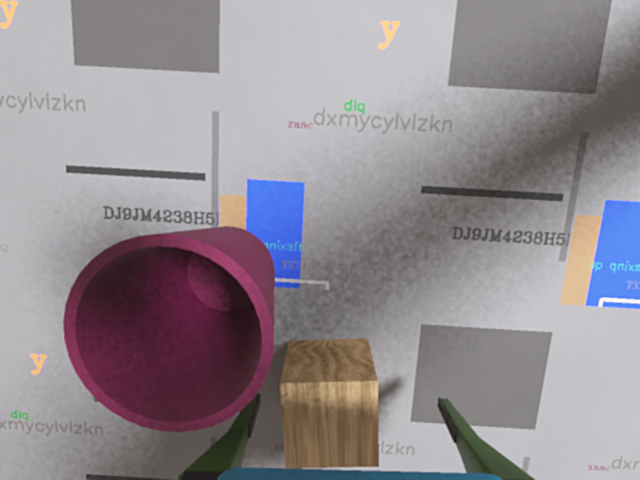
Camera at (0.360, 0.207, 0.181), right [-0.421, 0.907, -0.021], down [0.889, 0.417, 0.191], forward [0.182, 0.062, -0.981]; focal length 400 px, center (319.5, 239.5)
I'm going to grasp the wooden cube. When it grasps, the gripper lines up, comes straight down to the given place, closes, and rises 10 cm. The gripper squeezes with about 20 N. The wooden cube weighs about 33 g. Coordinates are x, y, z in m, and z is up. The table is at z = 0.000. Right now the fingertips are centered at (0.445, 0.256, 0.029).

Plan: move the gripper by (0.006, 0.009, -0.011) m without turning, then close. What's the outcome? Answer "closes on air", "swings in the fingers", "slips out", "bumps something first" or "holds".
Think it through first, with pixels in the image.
Open fingertips: (277, 403) and (442, 406)
Their height above the table: 0.018 m
Way in: clear.
The fingers overlap it by 0.020 m from their tips.
Width at the pads: 0.038 m
Once gripped, the pads press on it about 5° from head-on.
Weight: about 33 g
Center of mass: (330, 398), 0.004 m horizontally from the middle of where it's gripped
The pads can hold that.
Answer: holds
